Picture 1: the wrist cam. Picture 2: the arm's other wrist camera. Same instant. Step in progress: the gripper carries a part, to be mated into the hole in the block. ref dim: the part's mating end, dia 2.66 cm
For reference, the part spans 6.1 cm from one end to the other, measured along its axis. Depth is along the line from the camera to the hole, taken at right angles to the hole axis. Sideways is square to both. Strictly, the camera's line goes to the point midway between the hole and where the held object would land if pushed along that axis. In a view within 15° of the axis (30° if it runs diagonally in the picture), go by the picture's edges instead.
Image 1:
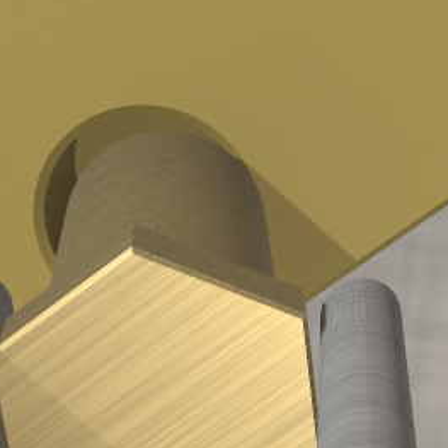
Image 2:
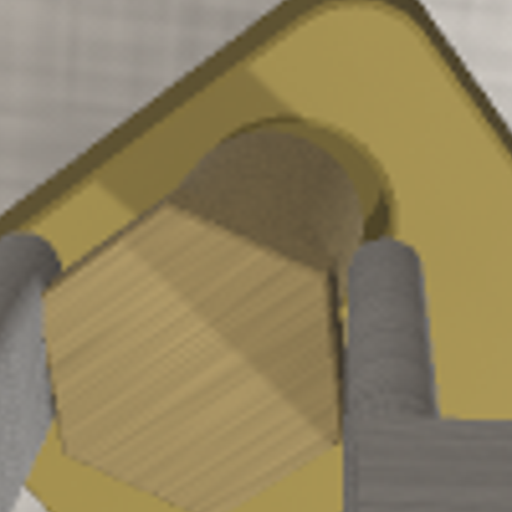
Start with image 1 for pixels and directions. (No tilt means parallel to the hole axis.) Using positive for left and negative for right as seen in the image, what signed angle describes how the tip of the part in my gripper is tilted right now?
5°
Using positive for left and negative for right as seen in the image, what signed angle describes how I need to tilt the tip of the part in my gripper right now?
-5°
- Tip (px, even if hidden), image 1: [166, 224]
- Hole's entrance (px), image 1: [146, 218]
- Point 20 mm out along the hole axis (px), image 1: [128, 264]
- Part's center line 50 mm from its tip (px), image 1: [160, 374]
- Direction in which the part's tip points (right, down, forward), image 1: [-0.02, -0.42, 0.91]
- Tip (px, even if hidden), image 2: [271, 219]
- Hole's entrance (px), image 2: [291, 220]
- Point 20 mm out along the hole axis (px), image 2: [284, 264]
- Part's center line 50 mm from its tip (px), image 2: [209, 334]
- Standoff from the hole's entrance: 1.2 mm
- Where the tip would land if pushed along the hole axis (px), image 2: [271, 217]
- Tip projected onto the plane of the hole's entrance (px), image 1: [166, 222]
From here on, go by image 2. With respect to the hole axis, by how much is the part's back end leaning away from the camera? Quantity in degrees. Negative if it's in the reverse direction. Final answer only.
-1
